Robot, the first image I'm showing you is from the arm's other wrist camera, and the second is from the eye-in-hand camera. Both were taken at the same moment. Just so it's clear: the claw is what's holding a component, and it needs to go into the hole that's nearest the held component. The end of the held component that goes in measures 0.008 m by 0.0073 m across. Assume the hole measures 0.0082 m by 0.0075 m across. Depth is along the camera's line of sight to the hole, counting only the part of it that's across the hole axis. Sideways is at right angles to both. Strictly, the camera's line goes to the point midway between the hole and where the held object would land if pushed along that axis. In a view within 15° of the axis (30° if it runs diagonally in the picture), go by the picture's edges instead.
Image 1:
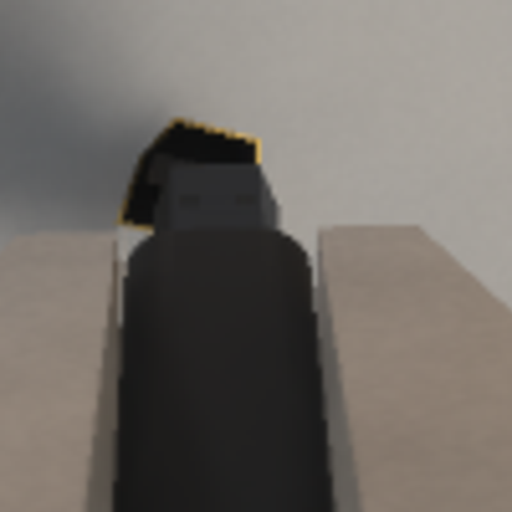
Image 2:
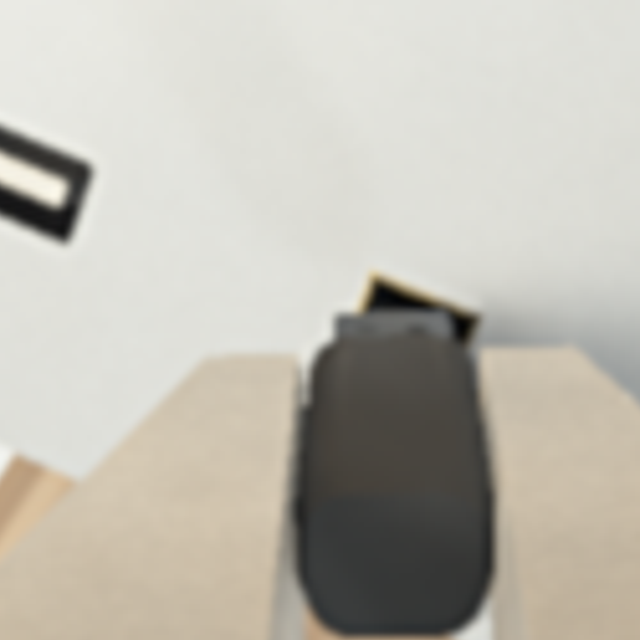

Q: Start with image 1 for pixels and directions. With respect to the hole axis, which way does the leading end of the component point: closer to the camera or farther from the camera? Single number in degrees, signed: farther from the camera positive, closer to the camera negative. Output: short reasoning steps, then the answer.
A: Leading end at (216, 215)
30 mm back along its center line: (221, 448)
If it were straight, that would be at (339, 440)
The difference has a component of 45.0 px closer to the camera
At about 15.91 px/mm, that's 45.0 / 15.91 = 2.8 mm
Its back end leans asin(2.8 / 30) = 5° that way, so its leading end points farther from the camera
So: 5

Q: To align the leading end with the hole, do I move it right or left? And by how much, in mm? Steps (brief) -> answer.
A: Leading end at (216, 215), hole at (197, 183)
Gap along the axis ≈ 5.4 mm
Pushed straight in, it lands at (198, 182)
Its miss has a component of 1.5 px right
Scale that way ≈ 15.11 px/mm
Offset = 1.5 / 15.11 = 0.1 mm
So: left, 0.1 mm

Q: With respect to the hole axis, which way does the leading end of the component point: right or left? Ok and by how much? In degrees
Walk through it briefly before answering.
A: Leading end at (216, 215)
30 mm back along its center line: (221, 448)
If it were straight, that would be at (339, 440)
The difference has a component of 106.7 px left
At about 18.43 px/mm, that's 106.7 / 18.43 = 5.8 mm
Its back end leans asin(5.8 / 30) = 11° that way, so its leading end points right
So: right, 11°

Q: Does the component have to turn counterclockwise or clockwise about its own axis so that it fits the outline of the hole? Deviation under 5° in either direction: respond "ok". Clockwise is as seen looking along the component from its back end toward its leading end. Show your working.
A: Across its leading end, its midline runs from (154, 216) to (278, 214)
Matched to the hole, that would run from (158, 196) to (274, 234)
So it's rolled about 21° counterclockwise
So: clockwise
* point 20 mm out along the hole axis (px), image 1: (269, 316)
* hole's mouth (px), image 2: (408, 342)
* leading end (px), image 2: (391, 360)
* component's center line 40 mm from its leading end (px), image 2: (395, 529)
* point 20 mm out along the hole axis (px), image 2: (346, 411)
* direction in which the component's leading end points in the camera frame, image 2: [-0.03, -0.05, 1.00]
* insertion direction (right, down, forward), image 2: [0.19, -0.05, 0.98]
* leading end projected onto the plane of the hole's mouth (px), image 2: (407, 343)
